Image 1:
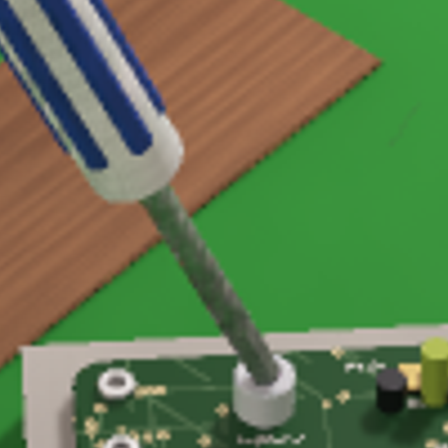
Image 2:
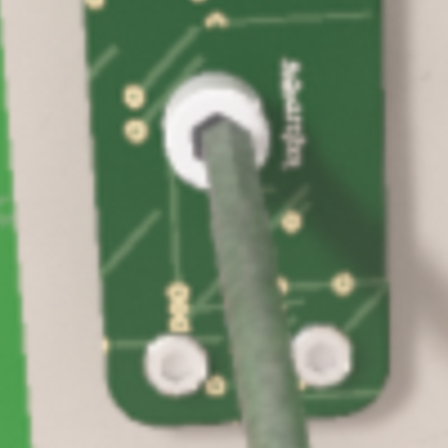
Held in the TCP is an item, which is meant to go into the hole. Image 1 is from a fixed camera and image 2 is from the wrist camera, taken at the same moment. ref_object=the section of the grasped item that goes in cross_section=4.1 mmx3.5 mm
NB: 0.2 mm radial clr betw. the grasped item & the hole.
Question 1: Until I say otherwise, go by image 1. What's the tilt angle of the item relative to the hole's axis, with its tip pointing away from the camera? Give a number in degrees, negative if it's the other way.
4
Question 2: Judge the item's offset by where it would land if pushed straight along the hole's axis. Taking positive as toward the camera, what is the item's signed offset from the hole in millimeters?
+0.6 mm
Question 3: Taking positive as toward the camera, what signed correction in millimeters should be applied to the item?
-0.6 mm
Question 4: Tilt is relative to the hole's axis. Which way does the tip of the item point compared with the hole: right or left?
Right
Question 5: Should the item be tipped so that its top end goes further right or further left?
right
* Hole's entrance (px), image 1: [264, 373]
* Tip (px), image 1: [266, 373]
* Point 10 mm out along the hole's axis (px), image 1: [265, 319]
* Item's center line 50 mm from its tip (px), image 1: [114, 127]
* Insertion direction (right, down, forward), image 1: [0.00, 0.71, 0.70]
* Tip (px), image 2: [226, 140]
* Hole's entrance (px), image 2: [217, 140]
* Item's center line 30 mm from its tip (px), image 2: [269, 396]
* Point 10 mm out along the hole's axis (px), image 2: [223, 172]
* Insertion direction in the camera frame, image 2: [-0.02, -0.40, 0.92]
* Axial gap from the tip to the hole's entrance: 0.8 mm
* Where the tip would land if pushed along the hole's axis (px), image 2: [225, 138]
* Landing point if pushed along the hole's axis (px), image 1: [266, 377]
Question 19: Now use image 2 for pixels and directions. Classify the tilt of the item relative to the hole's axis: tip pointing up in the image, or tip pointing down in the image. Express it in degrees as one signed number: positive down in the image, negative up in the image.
-21
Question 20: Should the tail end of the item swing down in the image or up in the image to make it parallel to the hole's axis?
Up
